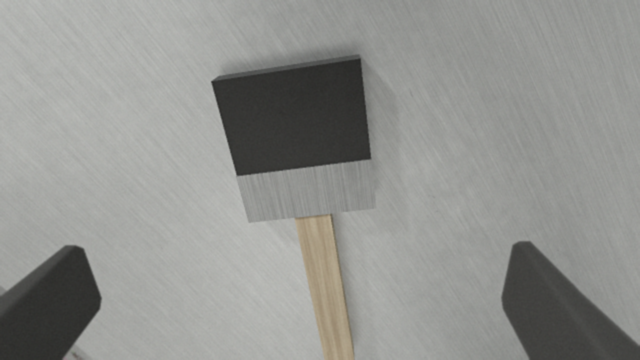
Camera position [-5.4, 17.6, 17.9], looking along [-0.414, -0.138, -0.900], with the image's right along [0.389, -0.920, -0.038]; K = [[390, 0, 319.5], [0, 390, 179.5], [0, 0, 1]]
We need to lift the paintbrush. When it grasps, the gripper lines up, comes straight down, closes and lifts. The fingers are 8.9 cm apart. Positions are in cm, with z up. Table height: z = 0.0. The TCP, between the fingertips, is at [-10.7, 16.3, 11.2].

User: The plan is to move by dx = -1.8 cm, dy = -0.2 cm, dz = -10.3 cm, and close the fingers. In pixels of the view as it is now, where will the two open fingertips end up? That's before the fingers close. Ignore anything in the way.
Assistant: [212, 162] and [401, 158]

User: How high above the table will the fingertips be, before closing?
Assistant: 0.9 cm

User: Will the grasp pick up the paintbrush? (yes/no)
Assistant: yes
